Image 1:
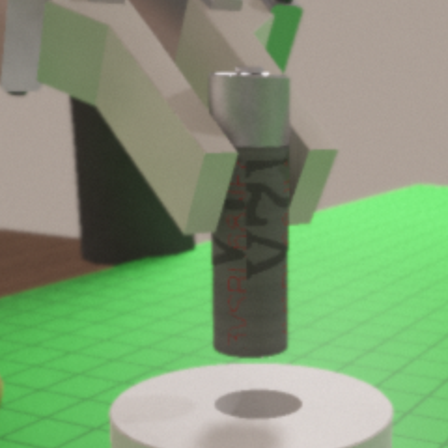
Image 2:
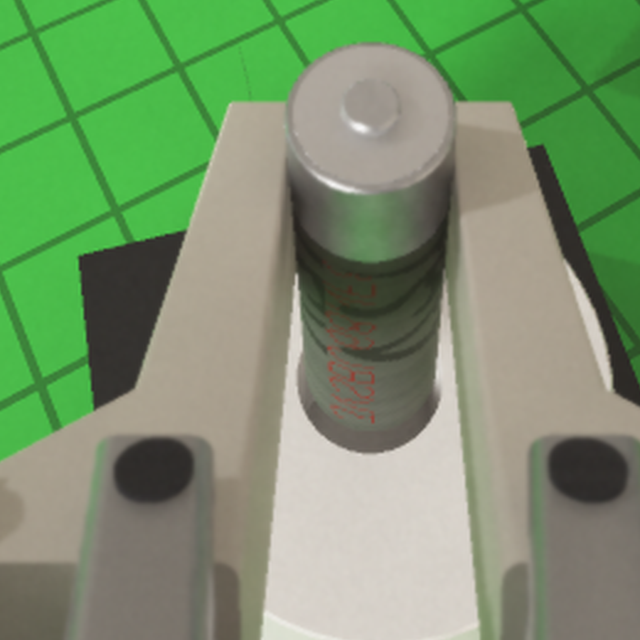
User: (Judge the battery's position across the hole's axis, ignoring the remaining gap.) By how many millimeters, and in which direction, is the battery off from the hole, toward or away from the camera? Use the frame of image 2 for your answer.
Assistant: 3 mm toward the camera
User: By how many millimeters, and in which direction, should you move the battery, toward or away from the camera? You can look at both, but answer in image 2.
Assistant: 3 mm away from the camera
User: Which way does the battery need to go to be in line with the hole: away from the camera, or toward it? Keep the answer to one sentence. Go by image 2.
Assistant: It needs to go away from the camera.
